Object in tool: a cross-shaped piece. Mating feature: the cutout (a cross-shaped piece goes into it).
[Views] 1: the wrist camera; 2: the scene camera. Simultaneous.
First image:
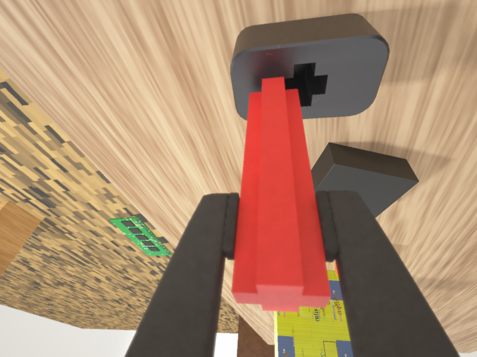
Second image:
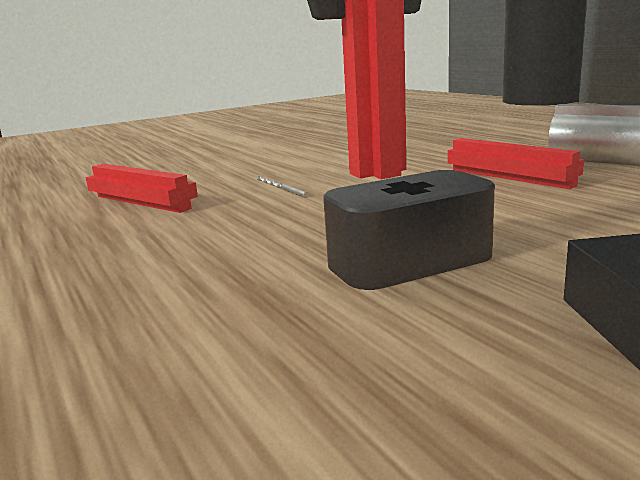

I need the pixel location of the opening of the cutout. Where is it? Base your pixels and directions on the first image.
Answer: (303, 86)
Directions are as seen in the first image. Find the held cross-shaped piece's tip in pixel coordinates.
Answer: (273, 100)
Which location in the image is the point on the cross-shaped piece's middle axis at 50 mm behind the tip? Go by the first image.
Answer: (276, 206)
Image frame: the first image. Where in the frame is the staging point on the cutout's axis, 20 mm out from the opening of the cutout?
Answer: (309, 114)
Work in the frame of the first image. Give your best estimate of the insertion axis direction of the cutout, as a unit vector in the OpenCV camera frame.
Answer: [0.07, -0.74, 0.67]
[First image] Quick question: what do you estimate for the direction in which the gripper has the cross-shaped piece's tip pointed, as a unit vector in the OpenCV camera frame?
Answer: [0.08, -0.76, 0.65]
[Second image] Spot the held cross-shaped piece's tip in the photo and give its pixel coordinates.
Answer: (378, 171)
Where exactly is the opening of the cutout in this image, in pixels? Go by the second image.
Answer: (407, 187)
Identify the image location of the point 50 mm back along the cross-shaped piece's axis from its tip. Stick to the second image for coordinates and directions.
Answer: (372, 15)
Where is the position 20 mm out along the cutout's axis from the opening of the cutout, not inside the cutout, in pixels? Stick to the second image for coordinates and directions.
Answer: (406, 131)
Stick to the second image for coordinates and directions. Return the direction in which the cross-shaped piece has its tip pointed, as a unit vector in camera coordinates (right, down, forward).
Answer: [0.06, 0.93, 0.36]
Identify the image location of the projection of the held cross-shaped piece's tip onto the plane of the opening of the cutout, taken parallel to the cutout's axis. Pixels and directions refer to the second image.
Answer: (378, 193)
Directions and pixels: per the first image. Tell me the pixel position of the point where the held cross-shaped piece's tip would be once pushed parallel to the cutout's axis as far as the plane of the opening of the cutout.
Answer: (273, 90)
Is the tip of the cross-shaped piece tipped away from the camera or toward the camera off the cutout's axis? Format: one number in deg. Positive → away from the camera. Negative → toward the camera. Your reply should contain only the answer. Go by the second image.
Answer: 1.4
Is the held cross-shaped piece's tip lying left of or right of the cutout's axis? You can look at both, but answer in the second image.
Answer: Left
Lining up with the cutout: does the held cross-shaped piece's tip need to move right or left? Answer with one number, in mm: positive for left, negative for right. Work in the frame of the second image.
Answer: -10
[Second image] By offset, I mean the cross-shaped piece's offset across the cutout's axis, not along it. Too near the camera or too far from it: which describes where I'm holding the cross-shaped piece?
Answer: Too near the camera.
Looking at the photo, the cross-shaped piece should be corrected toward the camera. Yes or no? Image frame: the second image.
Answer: No
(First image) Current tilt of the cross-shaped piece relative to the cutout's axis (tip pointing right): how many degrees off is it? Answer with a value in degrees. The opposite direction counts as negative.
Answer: 0.8
